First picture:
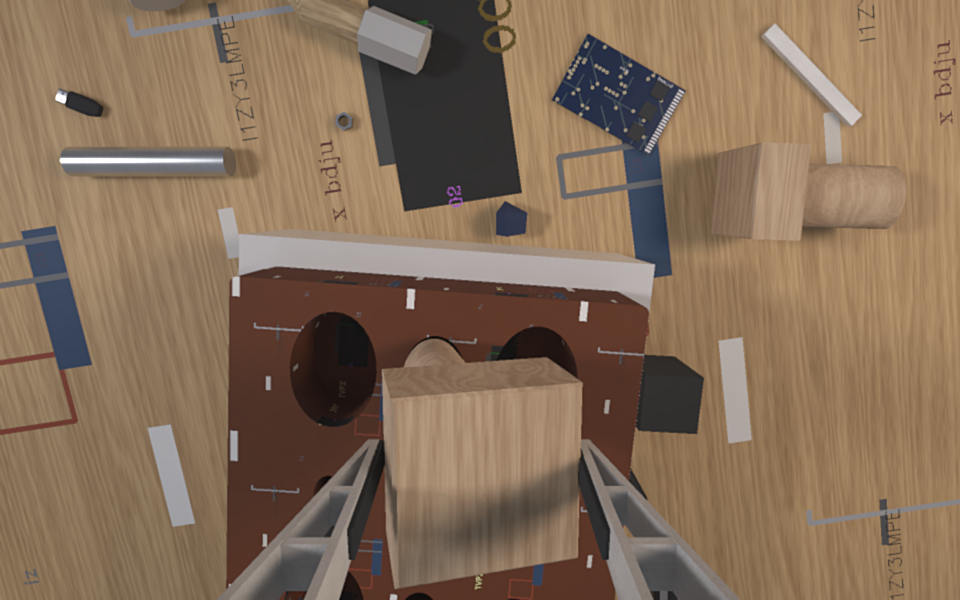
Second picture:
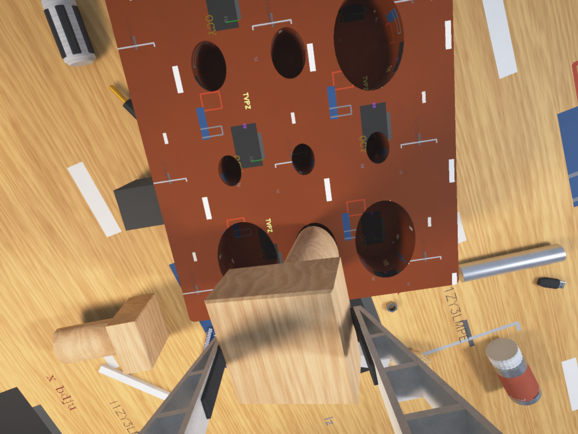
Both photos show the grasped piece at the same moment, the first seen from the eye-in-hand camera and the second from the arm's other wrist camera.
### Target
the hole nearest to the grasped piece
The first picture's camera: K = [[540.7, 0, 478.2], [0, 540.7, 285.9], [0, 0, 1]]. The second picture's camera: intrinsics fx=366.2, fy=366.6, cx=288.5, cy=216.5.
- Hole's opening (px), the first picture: (434, 377)
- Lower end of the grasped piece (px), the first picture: (433, 381)
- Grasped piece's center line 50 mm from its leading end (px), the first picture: (458, 425)
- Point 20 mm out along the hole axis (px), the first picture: (430, 392)
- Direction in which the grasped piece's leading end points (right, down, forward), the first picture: [-0.25, -0.13, 0.96]
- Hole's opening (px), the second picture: (316, 250)
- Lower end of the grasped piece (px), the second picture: (316, 253)
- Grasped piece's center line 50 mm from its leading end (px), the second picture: (301, 297)
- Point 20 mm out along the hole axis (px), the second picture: (319, 263)
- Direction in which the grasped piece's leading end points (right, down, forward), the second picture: [0.22, -0.33, 0.92]
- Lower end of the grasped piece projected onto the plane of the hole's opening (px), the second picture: (316, 250)
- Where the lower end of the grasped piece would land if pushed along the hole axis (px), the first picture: (434, 377)
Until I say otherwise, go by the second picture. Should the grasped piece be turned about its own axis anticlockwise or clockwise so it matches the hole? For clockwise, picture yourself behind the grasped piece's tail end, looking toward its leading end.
Clockwise
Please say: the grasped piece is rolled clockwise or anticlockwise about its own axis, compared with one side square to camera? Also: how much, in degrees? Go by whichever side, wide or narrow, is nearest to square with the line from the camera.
Anticlockwise, 30 degrees
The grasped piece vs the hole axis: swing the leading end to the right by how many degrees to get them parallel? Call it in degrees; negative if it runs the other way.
-14
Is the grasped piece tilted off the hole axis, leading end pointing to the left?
No
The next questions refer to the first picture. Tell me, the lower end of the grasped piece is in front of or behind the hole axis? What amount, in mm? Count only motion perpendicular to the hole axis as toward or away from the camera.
0 mm
